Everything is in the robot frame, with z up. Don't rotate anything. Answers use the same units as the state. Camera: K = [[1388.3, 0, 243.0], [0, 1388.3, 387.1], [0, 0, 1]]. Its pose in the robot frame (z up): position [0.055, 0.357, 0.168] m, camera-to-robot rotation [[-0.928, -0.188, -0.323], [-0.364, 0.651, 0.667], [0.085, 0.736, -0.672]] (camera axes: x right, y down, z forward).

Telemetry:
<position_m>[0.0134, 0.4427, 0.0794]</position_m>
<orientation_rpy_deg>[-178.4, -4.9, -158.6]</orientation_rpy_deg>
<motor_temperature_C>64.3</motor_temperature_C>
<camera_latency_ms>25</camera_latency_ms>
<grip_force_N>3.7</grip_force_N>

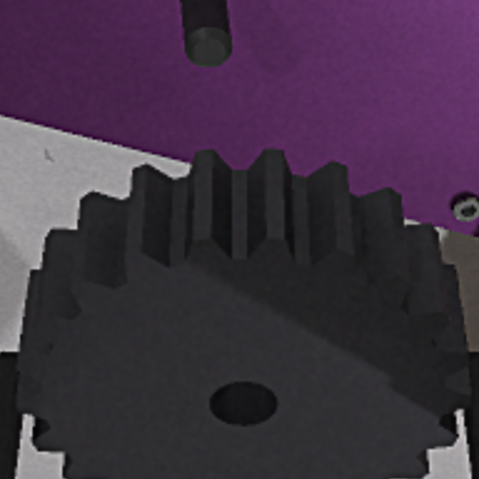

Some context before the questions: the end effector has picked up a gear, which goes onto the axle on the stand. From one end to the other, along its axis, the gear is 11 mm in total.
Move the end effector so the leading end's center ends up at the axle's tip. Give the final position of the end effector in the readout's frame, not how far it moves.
[0.0137, 0.4427, 0.0359]

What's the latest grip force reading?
3.7 N

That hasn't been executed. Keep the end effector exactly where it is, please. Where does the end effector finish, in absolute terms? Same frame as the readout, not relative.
[0.0134, 0.4427, 0.0794]
